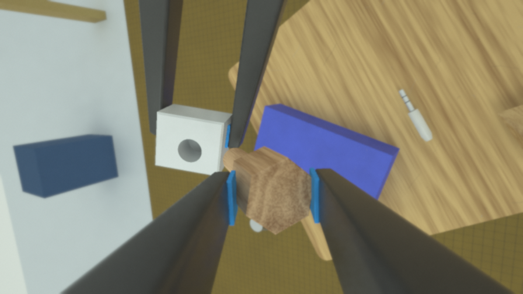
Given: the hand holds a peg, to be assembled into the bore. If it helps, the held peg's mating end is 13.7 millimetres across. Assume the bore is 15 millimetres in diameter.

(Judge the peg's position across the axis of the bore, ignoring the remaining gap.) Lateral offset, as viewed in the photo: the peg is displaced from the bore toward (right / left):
Right

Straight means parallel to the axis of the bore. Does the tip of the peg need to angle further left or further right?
Further right

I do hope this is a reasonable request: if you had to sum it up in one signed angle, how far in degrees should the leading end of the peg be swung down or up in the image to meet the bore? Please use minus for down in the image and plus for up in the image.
+6.9°

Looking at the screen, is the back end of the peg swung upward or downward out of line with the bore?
upward
